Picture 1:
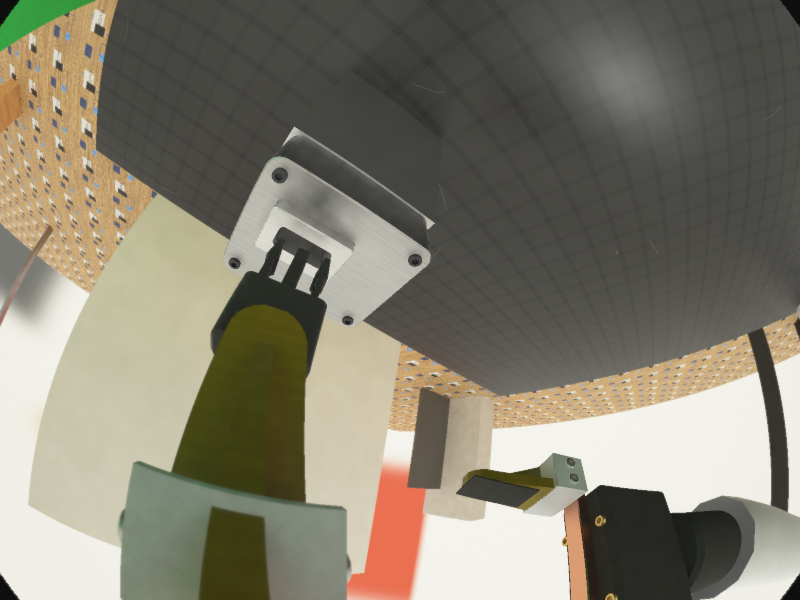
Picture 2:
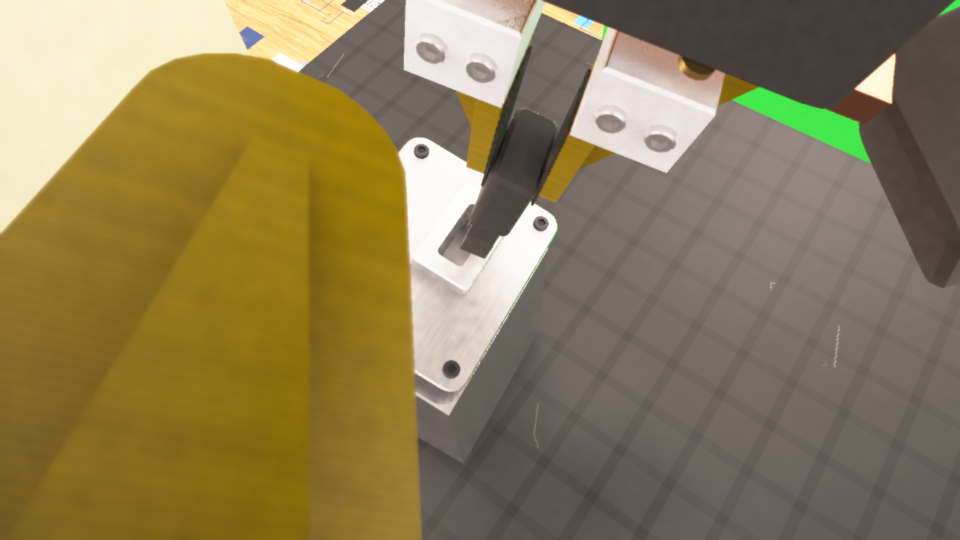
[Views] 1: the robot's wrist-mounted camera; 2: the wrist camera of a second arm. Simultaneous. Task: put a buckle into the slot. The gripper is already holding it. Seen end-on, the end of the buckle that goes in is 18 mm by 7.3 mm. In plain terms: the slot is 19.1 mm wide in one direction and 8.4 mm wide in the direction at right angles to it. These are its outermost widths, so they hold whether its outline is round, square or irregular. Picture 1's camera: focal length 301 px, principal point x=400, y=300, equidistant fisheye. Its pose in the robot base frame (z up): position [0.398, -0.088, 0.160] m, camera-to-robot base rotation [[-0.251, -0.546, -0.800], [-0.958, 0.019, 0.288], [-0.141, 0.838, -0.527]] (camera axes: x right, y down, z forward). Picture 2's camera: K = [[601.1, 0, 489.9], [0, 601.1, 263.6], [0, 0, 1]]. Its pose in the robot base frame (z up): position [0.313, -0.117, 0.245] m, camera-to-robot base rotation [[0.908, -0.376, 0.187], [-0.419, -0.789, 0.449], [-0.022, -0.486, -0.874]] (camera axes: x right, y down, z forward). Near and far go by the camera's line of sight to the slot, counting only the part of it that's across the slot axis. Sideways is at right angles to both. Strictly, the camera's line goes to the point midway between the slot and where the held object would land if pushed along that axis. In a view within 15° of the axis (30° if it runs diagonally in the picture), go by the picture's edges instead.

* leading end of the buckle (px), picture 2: x=481, y=229
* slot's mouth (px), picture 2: x=466, y=234
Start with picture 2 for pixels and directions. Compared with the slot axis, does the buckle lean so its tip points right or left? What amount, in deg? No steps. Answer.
left, 4 deg
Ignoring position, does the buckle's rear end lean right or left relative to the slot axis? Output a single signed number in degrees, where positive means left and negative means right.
-4
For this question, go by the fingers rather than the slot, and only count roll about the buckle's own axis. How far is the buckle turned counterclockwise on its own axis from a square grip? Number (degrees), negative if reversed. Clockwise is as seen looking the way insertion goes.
+1
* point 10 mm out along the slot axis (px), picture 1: x=294, y=269
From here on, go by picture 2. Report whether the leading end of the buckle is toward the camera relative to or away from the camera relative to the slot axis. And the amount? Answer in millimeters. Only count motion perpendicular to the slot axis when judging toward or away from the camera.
toward, 0.9 mm
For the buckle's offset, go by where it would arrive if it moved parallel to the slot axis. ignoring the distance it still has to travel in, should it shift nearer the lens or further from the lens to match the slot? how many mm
further from the lens, 0.9 mm
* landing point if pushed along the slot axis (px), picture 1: x=307, y=241
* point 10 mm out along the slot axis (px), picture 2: x=471, y=218
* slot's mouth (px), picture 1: x=301, y=248
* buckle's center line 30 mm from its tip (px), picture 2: x=516, y=167
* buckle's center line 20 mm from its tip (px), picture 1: x=280, y=304
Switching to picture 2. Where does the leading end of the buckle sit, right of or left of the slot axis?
right
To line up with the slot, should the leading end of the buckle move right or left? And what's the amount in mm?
left, 3.5 mm
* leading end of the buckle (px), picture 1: x=301, y=258
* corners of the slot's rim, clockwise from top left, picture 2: x=470, y=201, x=495, y=216, x=461, y=268, x=435, y=252
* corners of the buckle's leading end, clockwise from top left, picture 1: x=279, y=237, x=331, y=259, x=323, y=277, x=273, y=256
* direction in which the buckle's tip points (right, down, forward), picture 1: [0.02, -0.67, 0.75]
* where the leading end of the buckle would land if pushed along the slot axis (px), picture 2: x=476, y=241
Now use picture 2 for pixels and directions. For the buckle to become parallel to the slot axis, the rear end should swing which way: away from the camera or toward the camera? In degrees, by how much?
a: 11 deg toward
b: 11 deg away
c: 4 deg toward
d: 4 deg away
c
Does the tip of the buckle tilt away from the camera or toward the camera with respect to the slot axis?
toward
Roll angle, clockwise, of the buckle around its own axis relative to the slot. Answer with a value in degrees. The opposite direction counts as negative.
-12
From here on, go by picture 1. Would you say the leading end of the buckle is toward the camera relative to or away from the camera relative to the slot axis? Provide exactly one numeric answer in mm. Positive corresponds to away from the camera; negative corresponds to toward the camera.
-3.5
